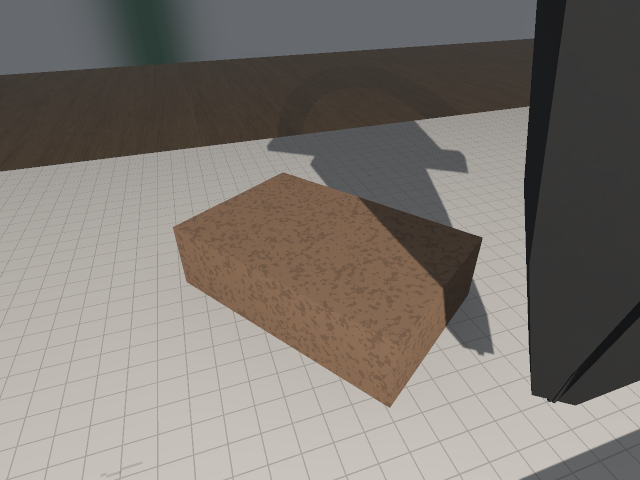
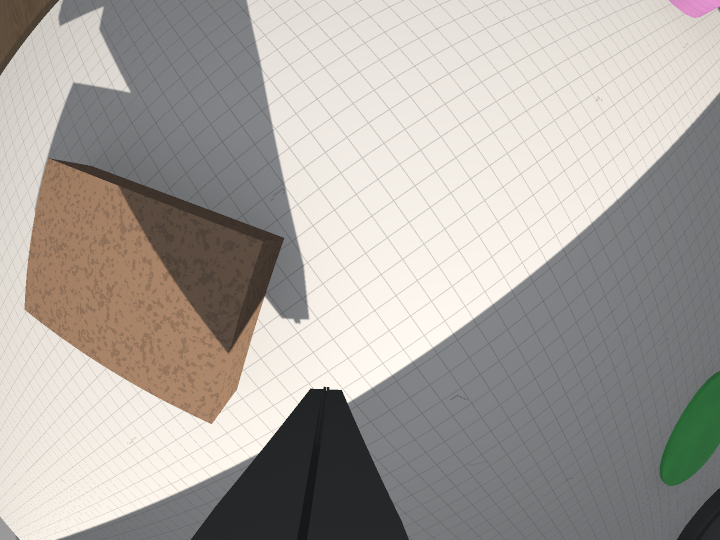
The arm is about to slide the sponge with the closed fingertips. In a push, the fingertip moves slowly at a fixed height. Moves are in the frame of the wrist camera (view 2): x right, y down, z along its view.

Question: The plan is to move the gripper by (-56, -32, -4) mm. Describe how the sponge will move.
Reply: It slides along with almost no turn.

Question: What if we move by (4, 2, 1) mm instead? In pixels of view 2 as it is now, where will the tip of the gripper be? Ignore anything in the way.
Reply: (338, 409)

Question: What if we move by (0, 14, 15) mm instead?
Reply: (331, 422)

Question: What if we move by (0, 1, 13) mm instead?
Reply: (330, 394)

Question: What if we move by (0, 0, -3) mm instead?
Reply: (326, 407)

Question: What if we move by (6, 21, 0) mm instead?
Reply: (345, 456)
